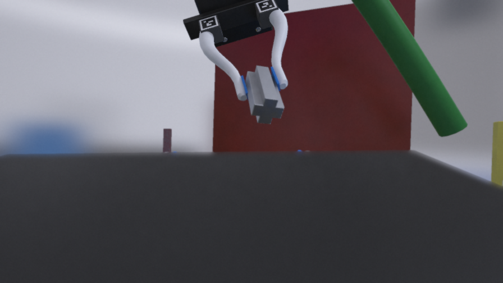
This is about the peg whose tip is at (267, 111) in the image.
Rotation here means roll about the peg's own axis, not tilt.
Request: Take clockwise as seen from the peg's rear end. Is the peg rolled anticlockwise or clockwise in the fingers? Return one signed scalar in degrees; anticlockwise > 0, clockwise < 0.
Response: 26
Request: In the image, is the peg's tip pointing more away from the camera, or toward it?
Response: toward
